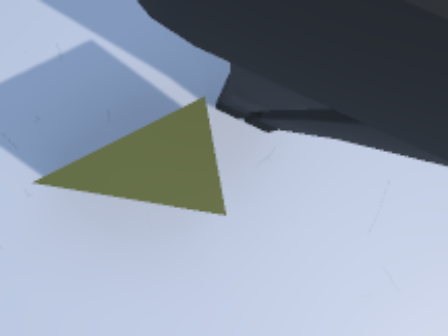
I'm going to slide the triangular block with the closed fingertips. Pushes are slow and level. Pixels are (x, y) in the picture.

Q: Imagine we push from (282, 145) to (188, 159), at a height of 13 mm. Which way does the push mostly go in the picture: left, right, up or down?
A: left

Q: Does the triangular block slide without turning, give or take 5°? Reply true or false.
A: true
